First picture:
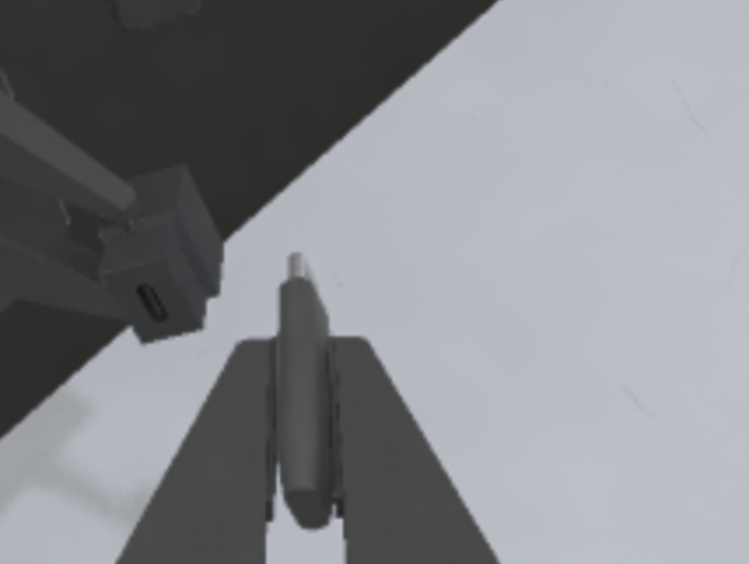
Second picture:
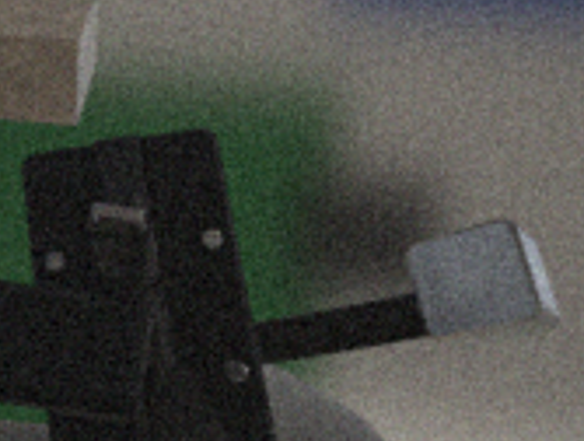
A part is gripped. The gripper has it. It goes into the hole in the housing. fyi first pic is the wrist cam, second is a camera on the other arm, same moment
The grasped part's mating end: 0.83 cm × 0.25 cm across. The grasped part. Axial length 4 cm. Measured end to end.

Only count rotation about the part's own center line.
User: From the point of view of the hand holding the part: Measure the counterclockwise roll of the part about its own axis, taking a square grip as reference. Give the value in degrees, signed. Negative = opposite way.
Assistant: +19
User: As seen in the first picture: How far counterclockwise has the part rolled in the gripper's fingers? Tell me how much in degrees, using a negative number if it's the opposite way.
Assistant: +19
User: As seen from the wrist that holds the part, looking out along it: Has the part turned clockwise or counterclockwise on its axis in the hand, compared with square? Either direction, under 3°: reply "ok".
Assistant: Counterclockwise
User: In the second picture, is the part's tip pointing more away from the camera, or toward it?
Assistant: Toward
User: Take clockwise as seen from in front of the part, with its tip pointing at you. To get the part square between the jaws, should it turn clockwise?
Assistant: No
